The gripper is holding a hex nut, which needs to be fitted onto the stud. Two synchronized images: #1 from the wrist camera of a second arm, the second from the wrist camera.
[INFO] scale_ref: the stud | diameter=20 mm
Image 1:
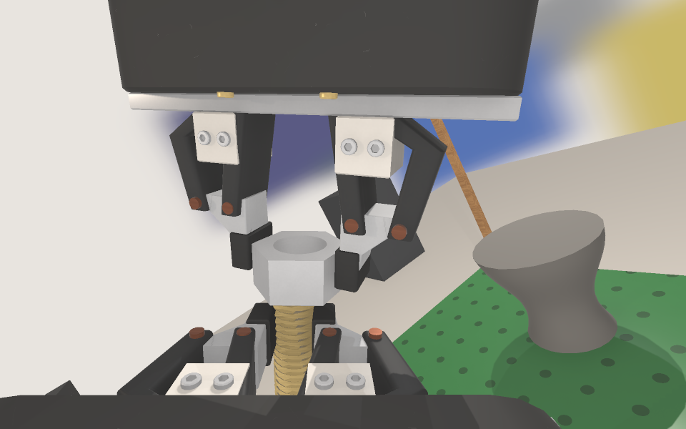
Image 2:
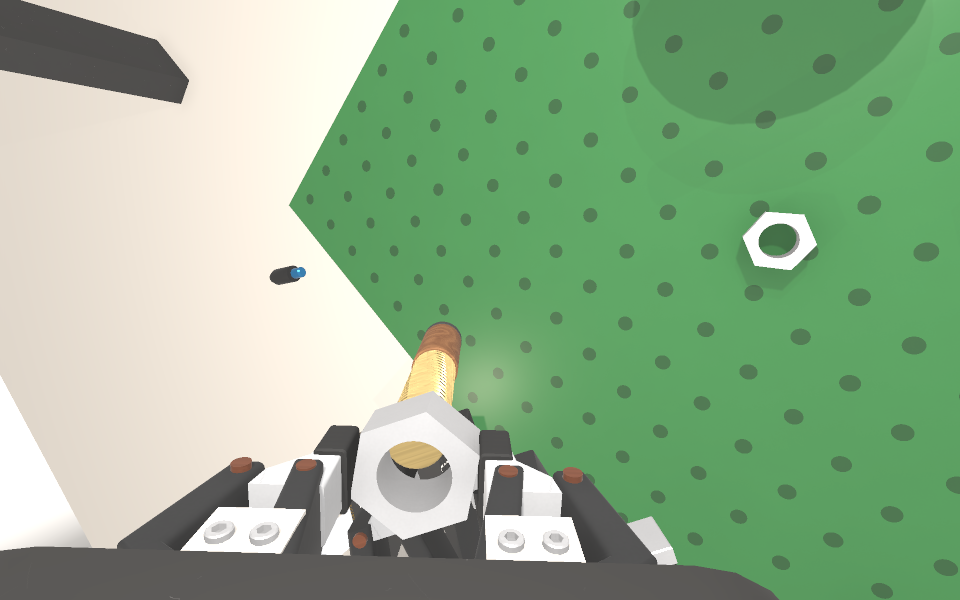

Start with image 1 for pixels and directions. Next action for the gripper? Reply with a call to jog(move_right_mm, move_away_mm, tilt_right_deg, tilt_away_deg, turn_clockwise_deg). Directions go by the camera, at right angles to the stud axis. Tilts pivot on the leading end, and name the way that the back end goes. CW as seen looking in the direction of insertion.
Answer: jog(-2.1, 1.7, 0, -2, 0)
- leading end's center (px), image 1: (300, 284)
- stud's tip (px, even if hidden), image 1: (295, 290)
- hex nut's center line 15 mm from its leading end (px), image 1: (300, 248)
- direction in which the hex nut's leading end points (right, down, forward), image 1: [-0.02, 0.97, 0.26]
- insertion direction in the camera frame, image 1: [-0.02, 0.96, 0.29]
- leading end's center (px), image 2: (422, 448)
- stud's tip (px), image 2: (415, 441)
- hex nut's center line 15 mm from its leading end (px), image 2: (415, 473)
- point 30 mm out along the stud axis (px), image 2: (399, 498)
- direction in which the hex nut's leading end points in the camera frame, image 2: [0.02, -0.13, 0.99]
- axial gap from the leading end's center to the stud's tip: 3.3 mm
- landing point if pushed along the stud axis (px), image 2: (423, 443)
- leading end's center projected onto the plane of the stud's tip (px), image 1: (300, 292)
